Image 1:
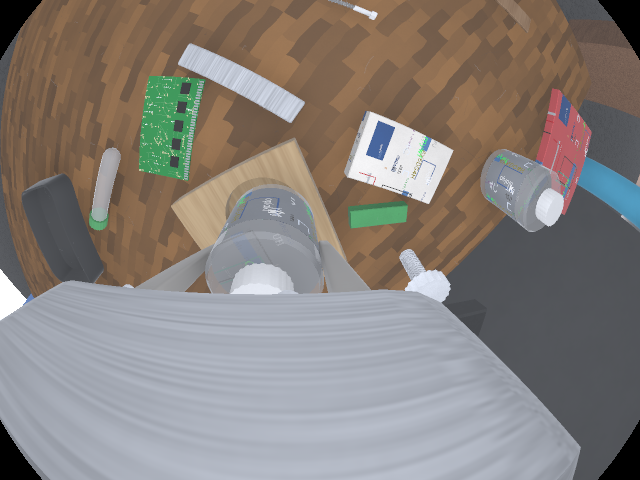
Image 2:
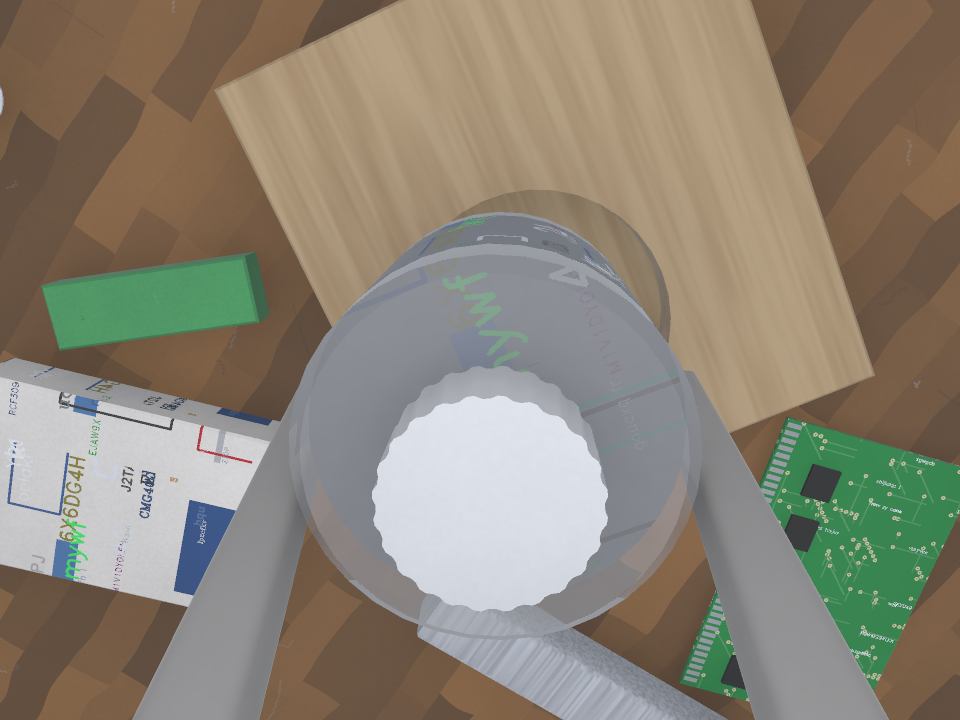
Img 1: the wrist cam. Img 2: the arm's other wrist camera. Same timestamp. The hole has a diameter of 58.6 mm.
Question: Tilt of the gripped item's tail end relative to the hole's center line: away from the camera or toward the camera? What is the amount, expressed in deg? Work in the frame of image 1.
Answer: toward, 1°

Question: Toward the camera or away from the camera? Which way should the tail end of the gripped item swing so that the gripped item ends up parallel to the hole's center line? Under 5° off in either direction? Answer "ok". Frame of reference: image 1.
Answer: ok

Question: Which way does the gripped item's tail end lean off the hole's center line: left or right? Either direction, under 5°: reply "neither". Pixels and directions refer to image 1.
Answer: neither

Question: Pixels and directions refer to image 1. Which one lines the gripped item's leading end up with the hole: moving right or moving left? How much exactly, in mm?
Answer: left, 6.7 mm

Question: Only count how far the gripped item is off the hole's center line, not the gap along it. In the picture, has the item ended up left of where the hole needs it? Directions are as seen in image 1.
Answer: No

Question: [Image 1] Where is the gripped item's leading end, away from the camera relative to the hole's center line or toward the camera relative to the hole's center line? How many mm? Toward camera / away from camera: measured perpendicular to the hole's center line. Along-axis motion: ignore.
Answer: toward, 3.9 mm

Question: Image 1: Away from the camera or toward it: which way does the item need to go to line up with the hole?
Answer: away
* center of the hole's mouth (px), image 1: (264, 216)
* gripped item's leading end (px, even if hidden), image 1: (272, 222)
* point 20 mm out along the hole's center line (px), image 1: (260, 231)
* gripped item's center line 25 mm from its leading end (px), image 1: (269, 242)
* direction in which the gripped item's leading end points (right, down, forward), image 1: [-0.10, -0.53, 0.84]
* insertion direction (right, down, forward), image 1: [-0.07, -0.55, 0.83]
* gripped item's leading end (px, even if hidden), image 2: (502, 346)
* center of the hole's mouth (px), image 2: (536, 326)
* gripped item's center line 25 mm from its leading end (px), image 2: (499, 382)
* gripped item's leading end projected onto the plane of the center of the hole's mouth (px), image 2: (501, 333)
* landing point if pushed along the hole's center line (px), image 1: (274, 214)

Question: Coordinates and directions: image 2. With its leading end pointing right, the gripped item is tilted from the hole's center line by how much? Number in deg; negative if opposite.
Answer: 2
